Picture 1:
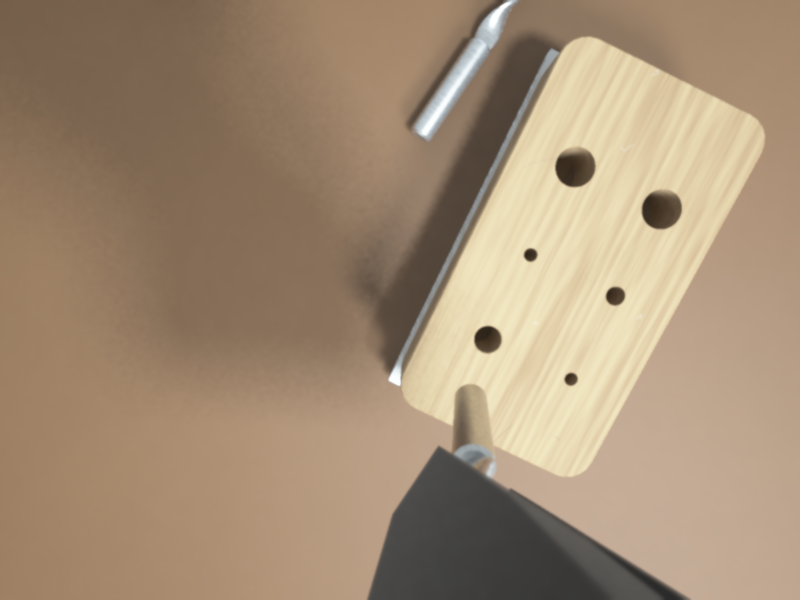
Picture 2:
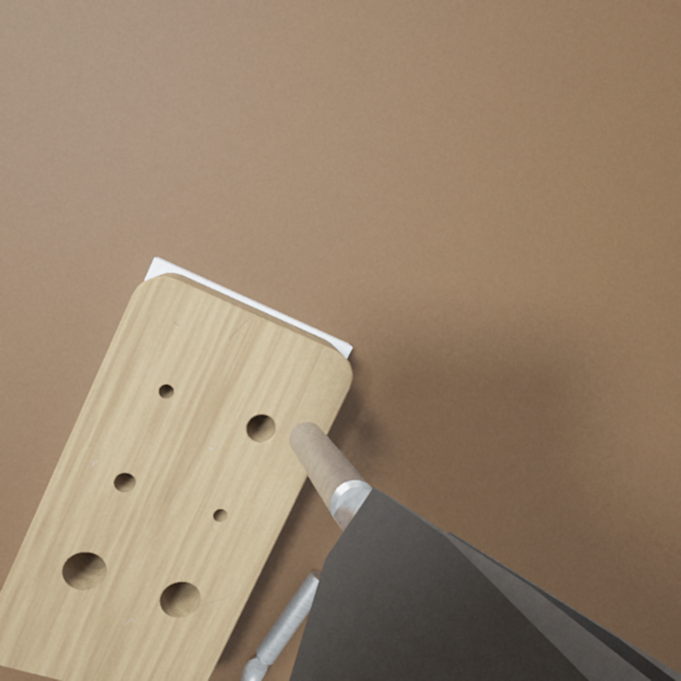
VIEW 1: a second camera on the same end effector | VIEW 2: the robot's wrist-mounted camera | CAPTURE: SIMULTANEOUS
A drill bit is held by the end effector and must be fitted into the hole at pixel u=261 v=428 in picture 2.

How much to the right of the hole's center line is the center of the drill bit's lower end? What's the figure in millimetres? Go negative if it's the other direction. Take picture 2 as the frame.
+9.5
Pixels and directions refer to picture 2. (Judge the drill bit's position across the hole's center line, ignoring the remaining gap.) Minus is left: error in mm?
9.5 mm
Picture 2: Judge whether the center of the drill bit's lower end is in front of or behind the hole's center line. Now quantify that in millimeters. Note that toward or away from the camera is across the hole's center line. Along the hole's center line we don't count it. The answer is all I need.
6.1 mm in front
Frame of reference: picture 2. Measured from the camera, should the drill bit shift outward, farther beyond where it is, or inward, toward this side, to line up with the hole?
Outward
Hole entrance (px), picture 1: (487, 339)
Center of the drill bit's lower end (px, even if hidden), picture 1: (470, 398)
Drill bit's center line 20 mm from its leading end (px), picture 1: (472, 435)
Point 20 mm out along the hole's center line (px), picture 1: (500, 354)
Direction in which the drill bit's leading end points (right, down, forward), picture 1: [0.12, -0.14, 0.98]
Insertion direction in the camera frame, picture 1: [0.03, -0.11, 0.99]
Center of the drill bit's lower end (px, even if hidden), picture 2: (305, 437)
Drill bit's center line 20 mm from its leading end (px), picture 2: (331, 473)
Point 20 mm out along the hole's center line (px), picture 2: (265, 458)
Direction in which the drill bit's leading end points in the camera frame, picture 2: [-0.28, -0.12, 0.95]
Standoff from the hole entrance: 29.1 mm
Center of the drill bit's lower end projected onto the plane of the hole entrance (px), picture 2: (291, 398)
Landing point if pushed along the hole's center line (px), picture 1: (458, 367)
